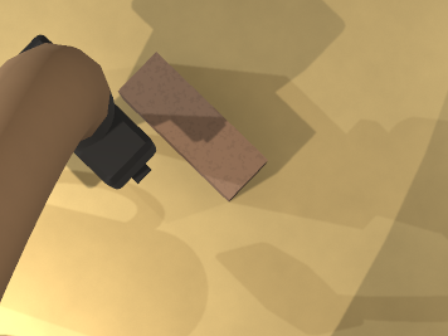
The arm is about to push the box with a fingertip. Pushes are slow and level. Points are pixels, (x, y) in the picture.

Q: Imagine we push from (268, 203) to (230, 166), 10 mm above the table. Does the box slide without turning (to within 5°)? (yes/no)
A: yes
